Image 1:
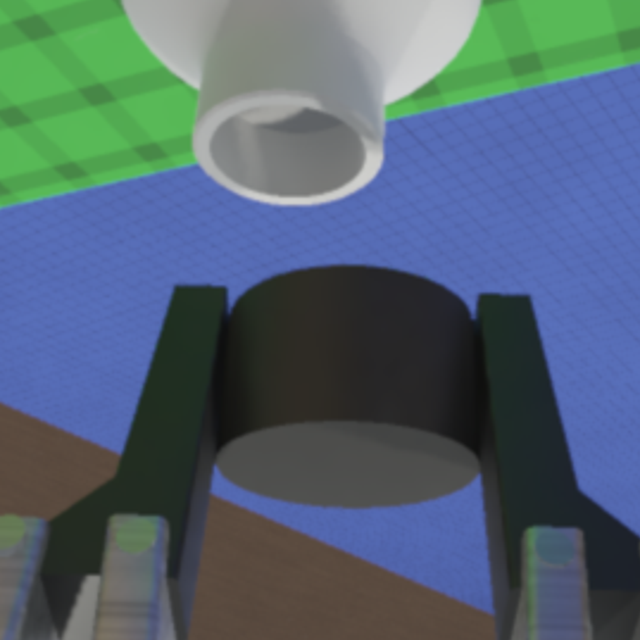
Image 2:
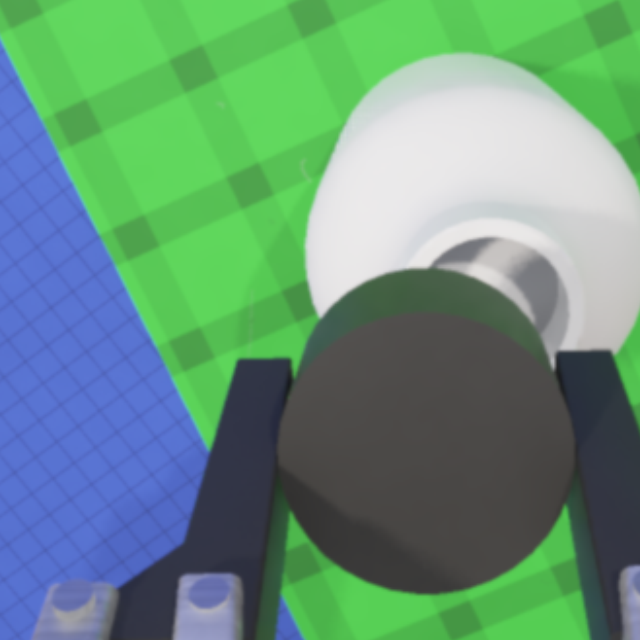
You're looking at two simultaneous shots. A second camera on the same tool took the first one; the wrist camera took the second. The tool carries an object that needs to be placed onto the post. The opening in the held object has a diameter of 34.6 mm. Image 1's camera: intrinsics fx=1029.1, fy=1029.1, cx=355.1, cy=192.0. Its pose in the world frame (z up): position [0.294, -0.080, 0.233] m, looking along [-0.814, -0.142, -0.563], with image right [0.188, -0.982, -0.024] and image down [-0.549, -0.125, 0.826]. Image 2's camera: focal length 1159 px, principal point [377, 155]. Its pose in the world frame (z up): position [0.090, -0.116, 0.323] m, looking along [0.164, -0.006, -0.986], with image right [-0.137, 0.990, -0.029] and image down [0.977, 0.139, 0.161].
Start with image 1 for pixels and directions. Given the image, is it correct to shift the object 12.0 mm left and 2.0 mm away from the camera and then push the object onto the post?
Yes. It's already straight, so go ahead.
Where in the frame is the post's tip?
[287, 154]
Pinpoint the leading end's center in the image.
[351, 322]
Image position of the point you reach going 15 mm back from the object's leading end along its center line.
[349, 413]
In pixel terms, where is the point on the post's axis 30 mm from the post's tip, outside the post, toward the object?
[276, 305]
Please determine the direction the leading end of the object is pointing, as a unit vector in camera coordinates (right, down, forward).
[0.02, -0.83, 0.55]
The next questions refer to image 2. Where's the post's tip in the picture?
[490, 313]
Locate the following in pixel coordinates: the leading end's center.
[424, 392]
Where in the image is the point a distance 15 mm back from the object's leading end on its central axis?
[425, 431]
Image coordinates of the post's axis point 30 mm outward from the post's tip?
[504, 372]
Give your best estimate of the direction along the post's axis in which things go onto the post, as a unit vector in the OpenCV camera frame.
[0.03, -0.16, 0.99]
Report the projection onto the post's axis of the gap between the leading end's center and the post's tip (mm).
33.6
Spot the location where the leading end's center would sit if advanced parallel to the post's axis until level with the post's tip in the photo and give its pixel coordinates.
[422, 323]
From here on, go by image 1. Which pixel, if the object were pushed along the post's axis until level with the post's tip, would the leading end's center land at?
[356, 151]
